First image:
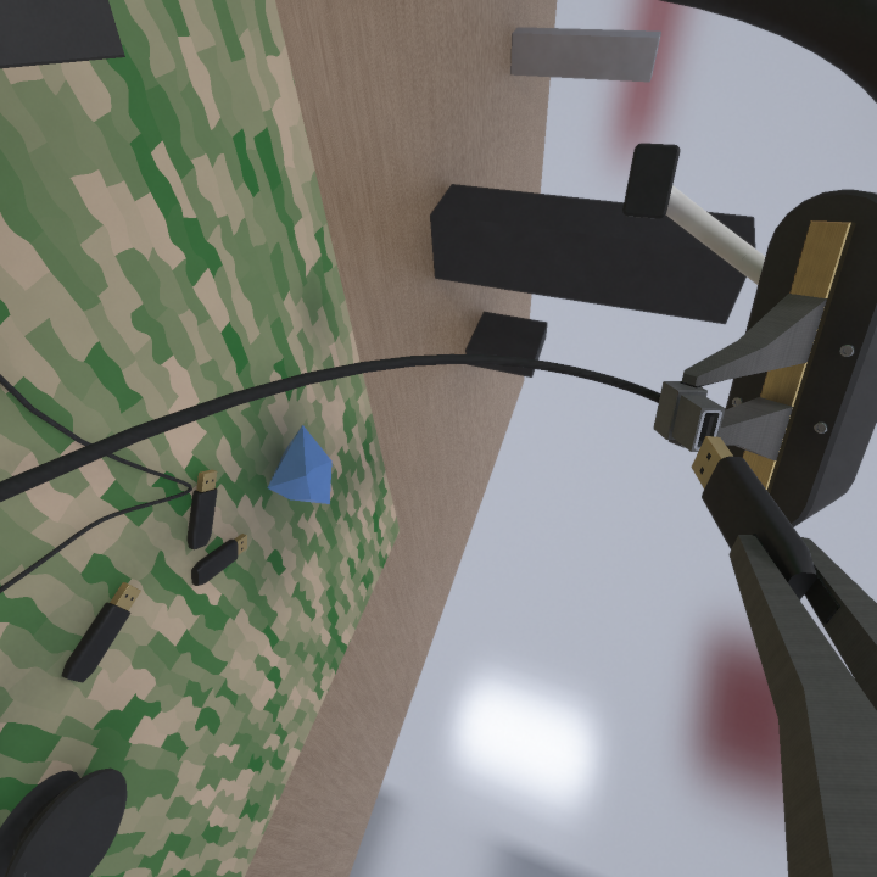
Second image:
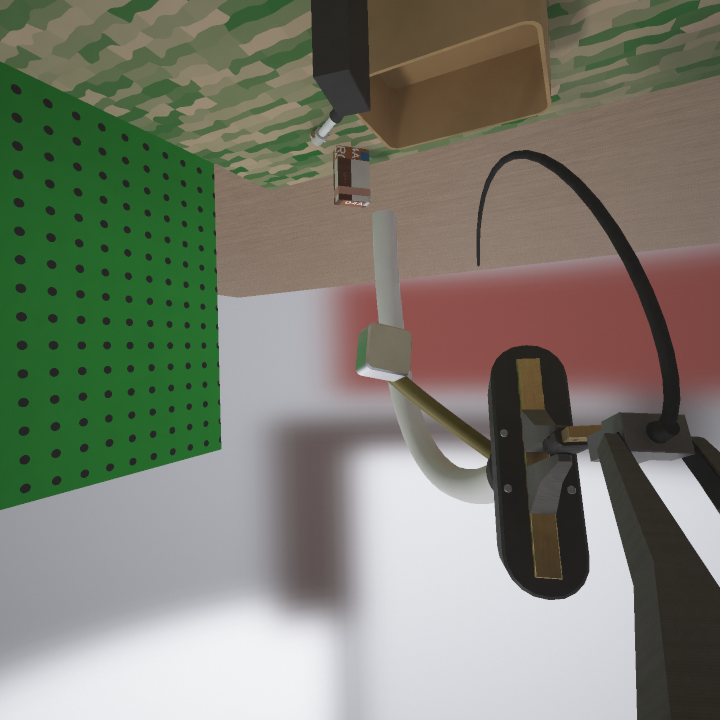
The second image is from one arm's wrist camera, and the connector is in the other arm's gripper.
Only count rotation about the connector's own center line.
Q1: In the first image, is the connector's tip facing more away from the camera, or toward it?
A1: away
